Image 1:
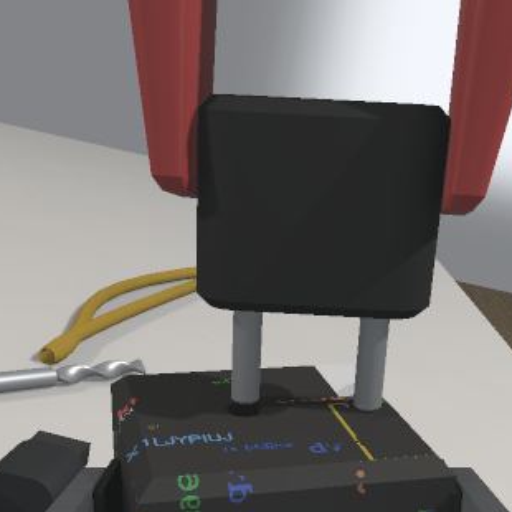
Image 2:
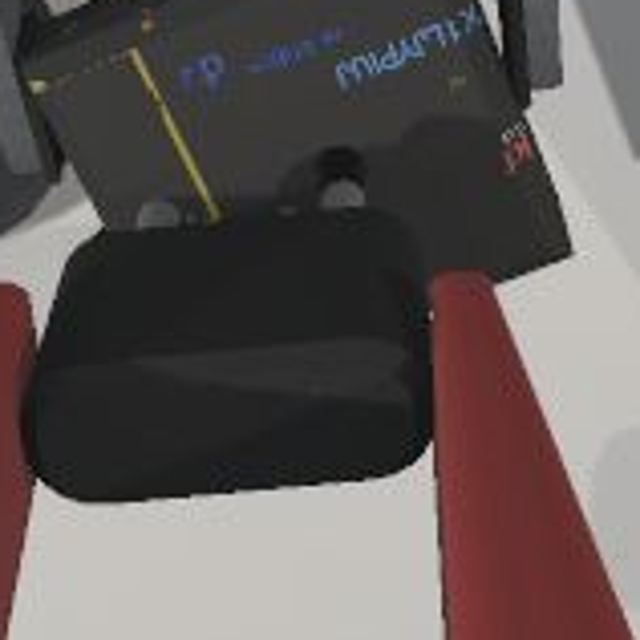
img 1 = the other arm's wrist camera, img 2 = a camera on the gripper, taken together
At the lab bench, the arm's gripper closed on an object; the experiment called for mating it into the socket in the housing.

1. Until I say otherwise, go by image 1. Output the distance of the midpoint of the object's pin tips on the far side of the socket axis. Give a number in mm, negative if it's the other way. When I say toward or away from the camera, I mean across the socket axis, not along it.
+0.1

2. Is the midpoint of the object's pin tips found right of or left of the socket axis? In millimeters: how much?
right, 0.3 mm

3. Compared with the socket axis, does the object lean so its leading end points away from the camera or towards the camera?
towards

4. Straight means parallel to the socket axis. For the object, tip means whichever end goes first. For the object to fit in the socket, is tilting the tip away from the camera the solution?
Yes

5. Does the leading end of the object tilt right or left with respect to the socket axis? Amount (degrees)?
0°

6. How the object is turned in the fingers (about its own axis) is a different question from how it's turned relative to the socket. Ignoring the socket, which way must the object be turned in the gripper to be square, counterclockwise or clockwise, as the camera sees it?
It must be turned clockwise in the gripper.

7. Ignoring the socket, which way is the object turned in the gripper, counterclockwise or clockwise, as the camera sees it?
It's turned counterclockwise in the gripper.

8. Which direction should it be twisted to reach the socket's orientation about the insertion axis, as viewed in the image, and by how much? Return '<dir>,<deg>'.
counterclockwise,17

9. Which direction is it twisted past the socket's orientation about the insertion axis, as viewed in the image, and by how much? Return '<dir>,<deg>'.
clockwise,17
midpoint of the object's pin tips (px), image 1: (305, 403)
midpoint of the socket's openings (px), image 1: (304, 405)
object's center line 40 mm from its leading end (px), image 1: (323, 132)
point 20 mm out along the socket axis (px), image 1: (311, 279)
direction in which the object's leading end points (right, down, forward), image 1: [-0.05, 0.92, 0.39]
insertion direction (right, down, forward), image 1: [-0.04, 0.90, 0.43]
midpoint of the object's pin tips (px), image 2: (251, 208)
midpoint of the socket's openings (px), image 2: (254, 206)
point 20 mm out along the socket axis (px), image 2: (243, 287)
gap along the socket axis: 0.3 mm
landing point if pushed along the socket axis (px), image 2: (251, 207)
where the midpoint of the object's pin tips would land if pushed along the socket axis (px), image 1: (305, 405)
